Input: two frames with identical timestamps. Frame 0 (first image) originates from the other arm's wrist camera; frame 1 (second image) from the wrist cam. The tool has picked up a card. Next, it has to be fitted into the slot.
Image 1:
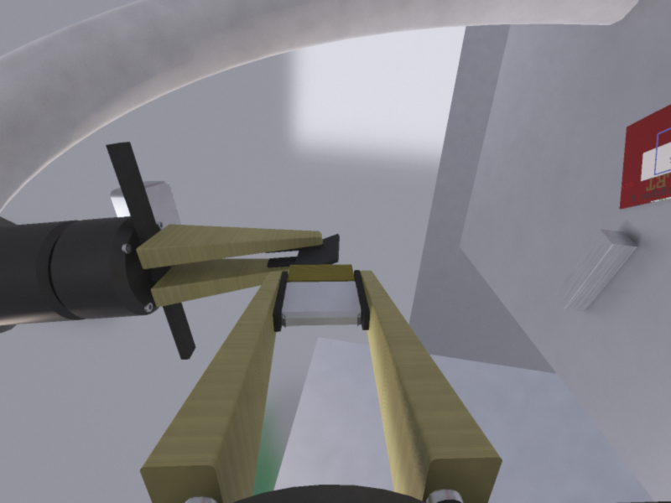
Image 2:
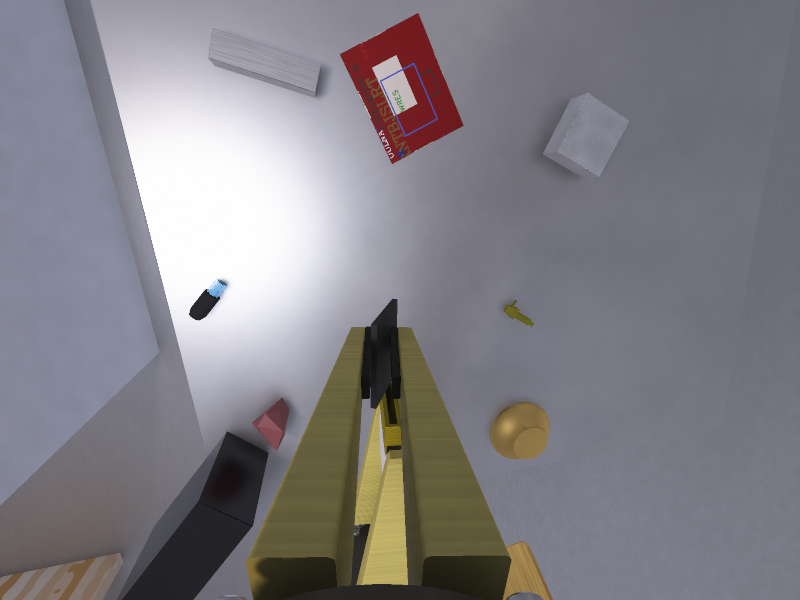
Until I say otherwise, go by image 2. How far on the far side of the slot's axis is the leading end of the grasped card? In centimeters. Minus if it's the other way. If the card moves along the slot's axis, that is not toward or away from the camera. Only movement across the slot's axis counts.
-0.3

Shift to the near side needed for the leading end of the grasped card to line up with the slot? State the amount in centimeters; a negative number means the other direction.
-0.3

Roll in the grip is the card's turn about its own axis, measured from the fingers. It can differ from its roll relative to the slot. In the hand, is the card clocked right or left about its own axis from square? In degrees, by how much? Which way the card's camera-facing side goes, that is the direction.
17.8 degrees left

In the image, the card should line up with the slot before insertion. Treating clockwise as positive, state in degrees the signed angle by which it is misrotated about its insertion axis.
+22.3°

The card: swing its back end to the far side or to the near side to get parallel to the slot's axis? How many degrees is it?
4.4 degrees to the near side

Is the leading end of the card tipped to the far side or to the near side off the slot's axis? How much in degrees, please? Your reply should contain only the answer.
4.4 degrees to the near side

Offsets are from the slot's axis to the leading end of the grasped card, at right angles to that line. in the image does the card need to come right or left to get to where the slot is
right

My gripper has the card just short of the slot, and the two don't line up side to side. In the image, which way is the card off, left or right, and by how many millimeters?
Left, 3 mm

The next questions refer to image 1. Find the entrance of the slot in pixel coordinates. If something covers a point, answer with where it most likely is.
x=321, y=270

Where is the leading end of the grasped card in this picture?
x=314, y=268

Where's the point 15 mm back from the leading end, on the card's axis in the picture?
x=317, y=254

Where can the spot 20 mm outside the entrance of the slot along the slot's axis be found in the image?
x=320, y=252

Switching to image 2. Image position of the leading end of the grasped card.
x=383, y=389

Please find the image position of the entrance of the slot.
x=390, y=400

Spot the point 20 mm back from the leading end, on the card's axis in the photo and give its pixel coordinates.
x=384, y=341

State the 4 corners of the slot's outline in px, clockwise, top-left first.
x=384, y=380, x=390, y=380, x=397, y=423, x=389, y=423

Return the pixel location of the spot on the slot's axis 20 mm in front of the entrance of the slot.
x=391, y=357

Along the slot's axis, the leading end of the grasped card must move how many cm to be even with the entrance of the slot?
0.8 cm

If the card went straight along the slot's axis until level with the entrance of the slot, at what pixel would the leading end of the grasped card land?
x=383, y=405

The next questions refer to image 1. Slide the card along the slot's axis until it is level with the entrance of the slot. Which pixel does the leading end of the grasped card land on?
x=314, y=276

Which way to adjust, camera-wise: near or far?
Near.

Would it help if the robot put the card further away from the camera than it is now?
No
